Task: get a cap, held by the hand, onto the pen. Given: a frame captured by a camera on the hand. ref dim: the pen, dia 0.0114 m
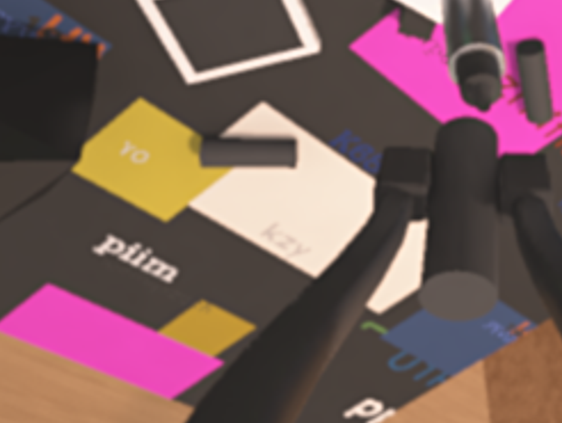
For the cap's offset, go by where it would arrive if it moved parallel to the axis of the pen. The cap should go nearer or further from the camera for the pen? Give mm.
Nearer, 2.8 mm.
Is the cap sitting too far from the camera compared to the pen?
Yes
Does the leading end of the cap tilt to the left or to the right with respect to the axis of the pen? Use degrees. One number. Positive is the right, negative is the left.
7
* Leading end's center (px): (467, 139)
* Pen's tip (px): (484, 107)
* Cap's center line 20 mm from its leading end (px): (463, 204)
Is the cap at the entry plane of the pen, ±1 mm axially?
No
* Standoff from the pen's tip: 6.9 mm
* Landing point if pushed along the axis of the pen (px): (464, 119)
